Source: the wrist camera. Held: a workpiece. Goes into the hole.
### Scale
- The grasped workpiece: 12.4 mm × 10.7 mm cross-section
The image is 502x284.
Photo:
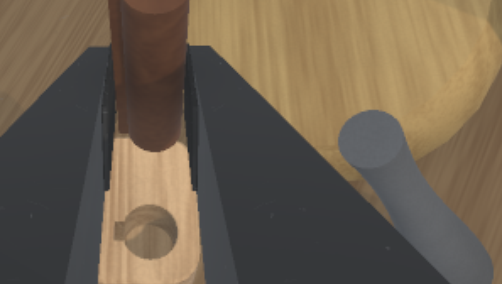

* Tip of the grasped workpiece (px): (154, 127)
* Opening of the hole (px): (149, 230)
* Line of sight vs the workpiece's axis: 27°
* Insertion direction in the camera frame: [-0.01, 0.59, 0.81]
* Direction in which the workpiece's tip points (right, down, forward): [0.03, 0.59, 0.81]
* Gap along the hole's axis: 27 mm
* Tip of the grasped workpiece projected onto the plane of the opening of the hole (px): (149, 181)
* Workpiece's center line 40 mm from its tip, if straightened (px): (164, 9)

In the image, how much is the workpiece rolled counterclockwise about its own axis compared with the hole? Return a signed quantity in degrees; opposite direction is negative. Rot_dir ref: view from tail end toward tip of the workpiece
0

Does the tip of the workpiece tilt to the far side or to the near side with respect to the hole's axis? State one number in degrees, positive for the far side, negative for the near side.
0

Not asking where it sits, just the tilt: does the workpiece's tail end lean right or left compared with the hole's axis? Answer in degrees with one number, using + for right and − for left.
-2

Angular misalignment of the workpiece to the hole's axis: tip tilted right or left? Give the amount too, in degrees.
Right, 2°

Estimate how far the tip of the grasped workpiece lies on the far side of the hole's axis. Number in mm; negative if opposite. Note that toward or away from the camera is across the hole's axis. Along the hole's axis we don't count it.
11

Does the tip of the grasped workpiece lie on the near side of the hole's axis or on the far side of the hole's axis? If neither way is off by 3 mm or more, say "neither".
Far side
